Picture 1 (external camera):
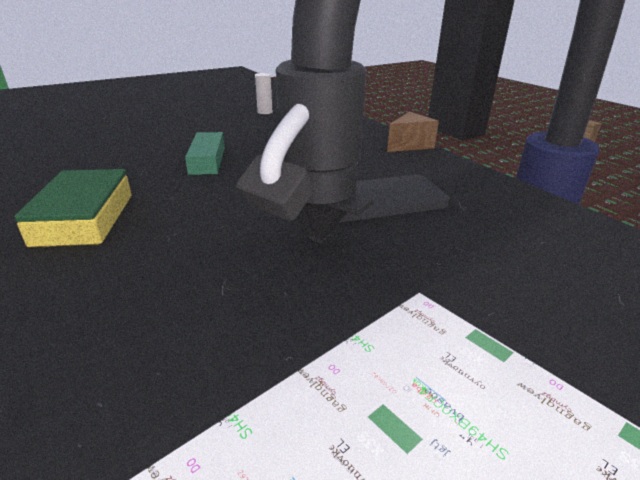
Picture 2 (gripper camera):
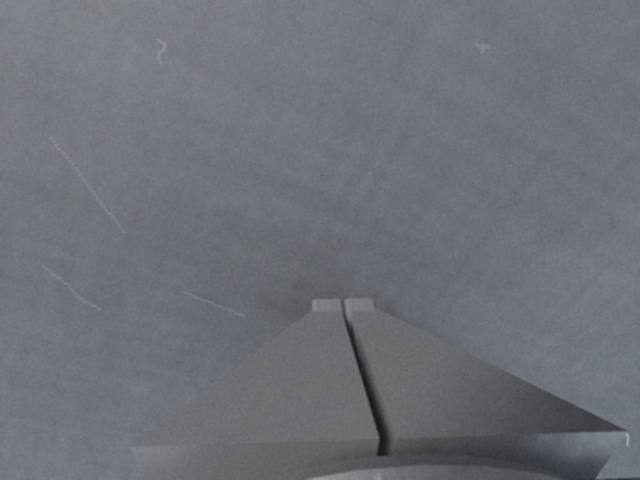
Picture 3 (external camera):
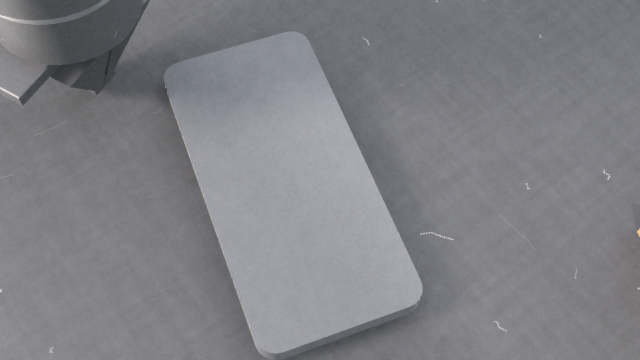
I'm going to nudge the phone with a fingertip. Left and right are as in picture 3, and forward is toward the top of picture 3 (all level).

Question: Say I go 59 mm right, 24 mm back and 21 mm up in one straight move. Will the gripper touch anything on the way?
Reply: No.
